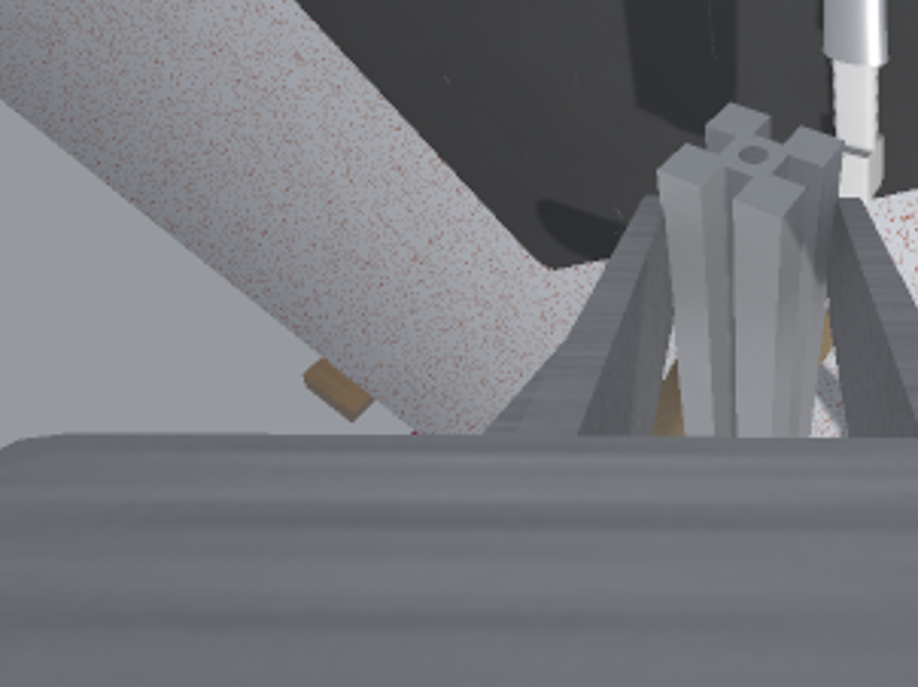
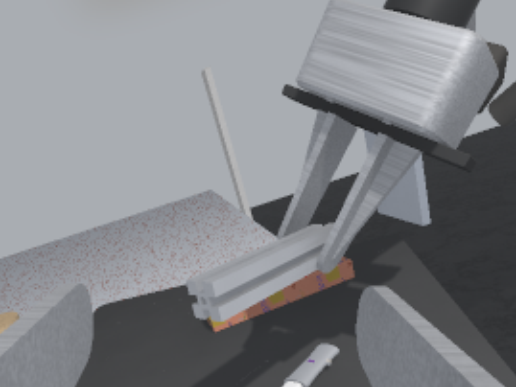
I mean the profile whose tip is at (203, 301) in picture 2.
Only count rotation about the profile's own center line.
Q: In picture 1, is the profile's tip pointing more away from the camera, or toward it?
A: Away

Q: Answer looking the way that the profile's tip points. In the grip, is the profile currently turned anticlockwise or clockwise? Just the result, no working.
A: Clockwise

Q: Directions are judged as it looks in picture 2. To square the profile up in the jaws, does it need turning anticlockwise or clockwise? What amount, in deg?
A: 30° clockwise

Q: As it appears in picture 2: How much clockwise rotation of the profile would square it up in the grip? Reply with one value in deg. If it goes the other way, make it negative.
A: +30

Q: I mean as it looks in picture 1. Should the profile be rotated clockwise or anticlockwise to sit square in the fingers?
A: Anticlockwise
